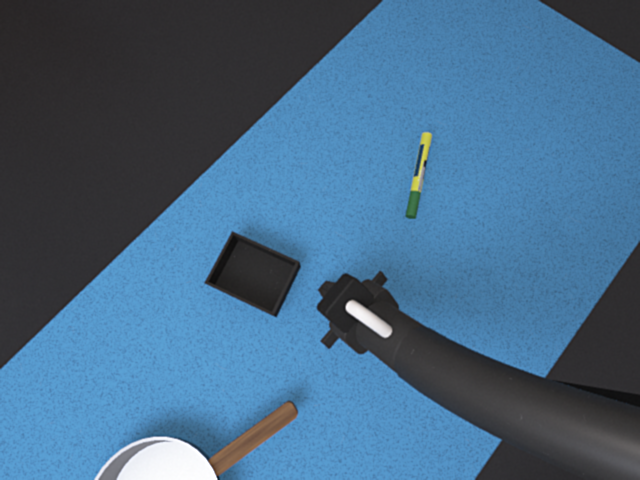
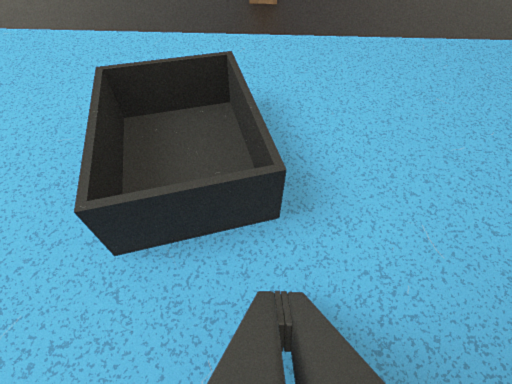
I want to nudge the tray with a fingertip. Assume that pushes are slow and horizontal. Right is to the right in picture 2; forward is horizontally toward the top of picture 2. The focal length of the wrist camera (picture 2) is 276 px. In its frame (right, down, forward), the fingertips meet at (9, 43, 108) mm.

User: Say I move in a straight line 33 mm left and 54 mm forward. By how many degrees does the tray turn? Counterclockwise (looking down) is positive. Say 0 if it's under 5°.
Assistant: 0

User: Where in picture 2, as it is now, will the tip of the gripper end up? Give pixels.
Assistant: (210, 192)

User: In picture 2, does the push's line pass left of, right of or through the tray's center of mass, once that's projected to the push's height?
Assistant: Through it
